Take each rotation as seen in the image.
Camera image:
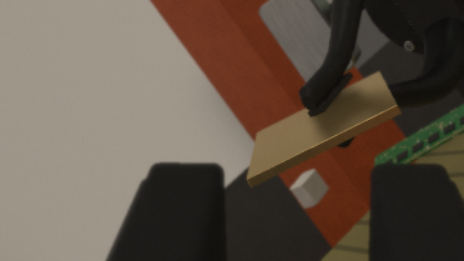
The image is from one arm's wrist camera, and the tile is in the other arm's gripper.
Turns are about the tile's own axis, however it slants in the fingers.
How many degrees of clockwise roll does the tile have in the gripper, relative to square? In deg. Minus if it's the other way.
8
